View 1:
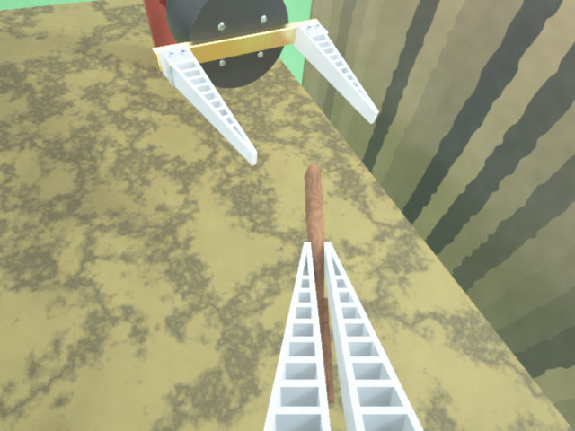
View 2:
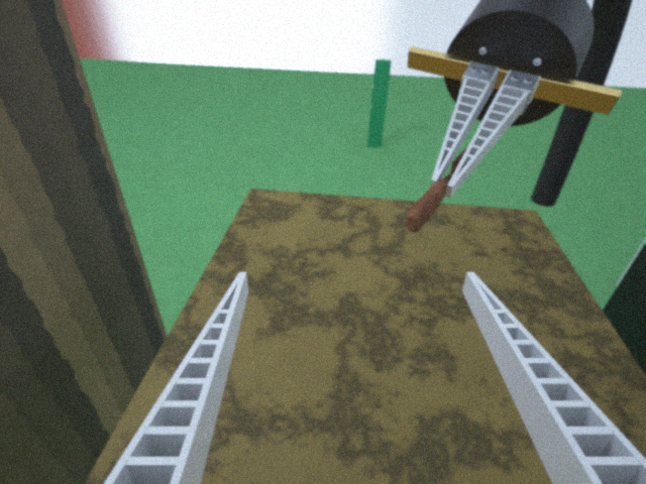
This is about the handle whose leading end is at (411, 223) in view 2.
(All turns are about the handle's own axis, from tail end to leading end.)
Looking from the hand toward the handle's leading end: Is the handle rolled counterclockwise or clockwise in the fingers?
Clockwise
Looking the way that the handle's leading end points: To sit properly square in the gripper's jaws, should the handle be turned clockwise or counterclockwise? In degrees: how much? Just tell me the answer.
Counterclockwise, 10 degrees
